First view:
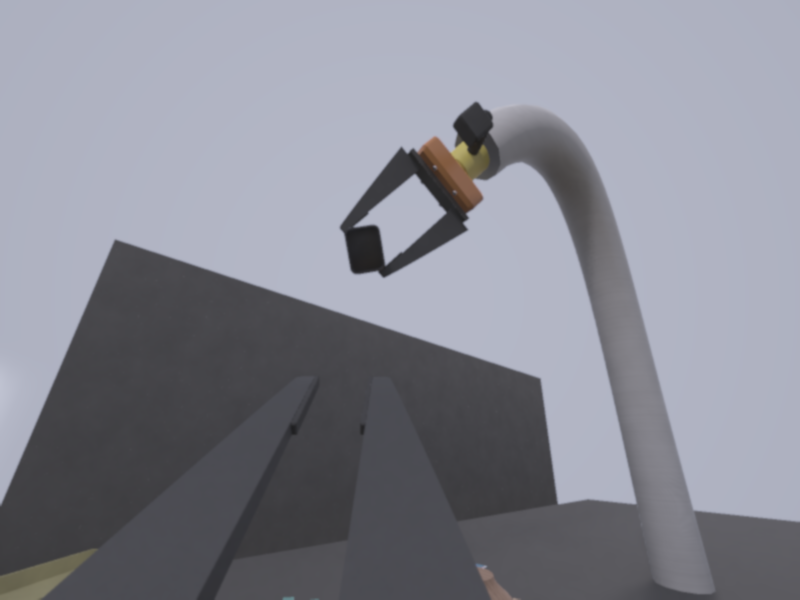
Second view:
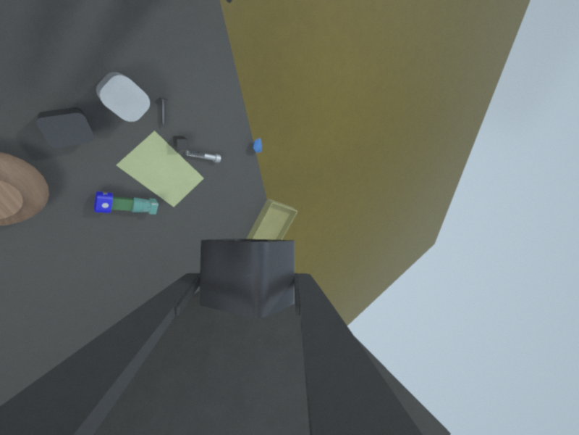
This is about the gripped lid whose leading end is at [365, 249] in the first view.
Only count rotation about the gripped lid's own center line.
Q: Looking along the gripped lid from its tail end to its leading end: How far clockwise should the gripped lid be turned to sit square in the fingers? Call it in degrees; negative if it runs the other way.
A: 32
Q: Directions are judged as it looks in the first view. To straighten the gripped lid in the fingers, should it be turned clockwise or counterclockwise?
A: Counterclockwise
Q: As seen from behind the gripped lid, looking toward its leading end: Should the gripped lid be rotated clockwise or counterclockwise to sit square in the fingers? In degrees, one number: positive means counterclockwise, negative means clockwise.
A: -32
